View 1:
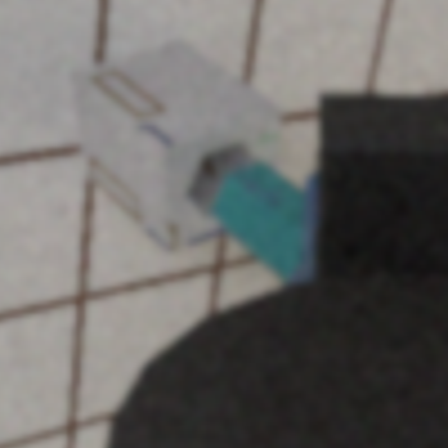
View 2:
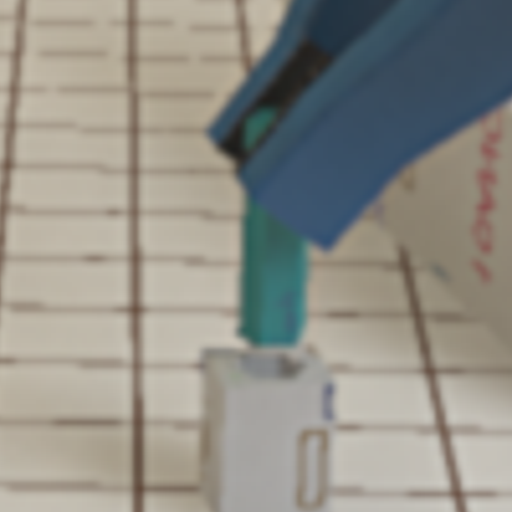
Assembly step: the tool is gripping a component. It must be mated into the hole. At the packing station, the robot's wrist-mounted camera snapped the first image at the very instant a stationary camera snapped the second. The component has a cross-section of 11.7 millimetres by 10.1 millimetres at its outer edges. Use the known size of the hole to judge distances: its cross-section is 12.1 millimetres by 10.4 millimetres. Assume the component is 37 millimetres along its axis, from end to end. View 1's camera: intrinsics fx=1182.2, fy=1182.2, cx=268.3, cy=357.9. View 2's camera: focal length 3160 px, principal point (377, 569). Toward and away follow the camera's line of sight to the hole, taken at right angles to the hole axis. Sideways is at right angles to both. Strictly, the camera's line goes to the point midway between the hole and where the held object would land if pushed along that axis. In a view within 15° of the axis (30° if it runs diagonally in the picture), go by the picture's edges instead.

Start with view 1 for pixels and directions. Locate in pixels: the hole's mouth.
(224, 181)
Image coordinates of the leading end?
(246, 198)
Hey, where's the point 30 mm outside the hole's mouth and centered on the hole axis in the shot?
(360, 290)
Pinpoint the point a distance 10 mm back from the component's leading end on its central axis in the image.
(288, 233)
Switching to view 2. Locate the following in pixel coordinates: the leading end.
(271, 336)
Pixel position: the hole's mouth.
(269, 365)
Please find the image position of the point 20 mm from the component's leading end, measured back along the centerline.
(276, 220)
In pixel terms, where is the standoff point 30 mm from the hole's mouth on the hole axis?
(277, 193)
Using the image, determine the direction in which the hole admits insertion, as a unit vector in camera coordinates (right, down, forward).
[-0.06, 0.90, 0.44]
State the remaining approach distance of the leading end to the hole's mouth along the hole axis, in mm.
5.3 mm
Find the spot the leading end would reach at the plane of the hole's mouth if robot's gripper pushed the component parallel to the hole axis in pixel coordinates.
(269, 365)
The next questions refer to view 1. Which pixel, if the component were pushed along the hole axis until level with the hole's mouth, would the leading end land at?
(224, 181)
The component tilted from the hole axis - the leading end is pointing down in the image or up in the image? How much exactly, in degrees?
0 degrees
